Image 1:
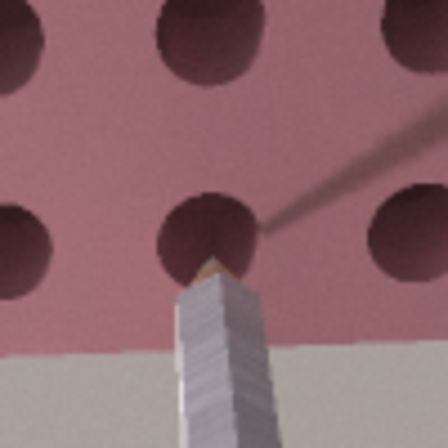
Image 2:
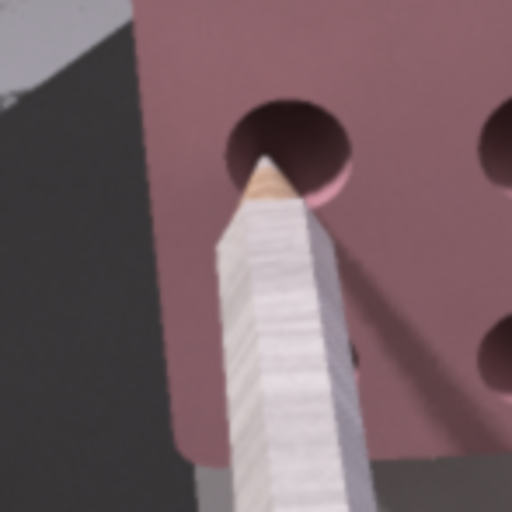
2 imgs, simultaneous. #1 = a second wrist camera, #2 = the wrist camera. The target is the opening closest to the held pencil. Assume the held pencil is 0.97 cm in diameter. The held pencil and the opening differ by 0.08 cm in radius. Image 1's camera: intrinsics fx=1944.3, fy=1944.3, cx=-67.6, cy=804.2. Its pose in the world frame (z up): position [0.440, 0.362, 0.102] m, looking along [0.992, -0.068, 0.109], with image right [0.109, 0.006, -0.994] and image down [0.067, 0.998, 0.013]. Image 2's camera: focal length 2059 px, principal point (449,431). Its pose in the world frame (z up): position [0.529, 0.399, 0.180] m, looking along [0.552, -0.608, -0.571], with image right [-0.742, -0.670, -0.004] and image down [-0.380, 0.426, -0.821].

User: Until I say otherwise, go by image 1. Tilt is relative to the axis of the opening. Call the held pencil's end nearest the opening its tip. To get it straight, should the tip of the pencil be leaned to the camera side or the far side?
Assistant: Lean it 3° to the camera side.
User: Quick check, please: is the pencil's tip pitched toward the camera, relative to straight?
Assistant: No
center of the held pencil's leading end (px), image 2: (265,162)
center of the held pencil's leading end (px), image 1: (212,262)
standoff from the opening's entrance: 0.2 mm
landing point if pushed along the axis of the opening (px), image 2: (265,161)
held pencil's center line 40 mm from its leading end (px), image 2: (294,409)
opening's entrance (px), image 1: (209,243)
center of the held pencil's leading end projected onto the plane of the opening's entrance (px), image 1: (212,261)
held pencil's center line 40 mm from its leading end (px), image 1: (227,422)
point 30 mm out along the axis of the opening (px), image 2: (295,332)
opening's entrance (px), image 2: (288,156)
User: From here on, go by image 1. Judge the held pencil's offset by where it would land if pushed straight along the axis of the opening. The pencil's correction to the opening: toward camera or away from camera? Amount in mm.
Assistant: Toward camera, 2.2 mm.
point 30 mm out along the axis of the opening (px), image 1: (219,369)
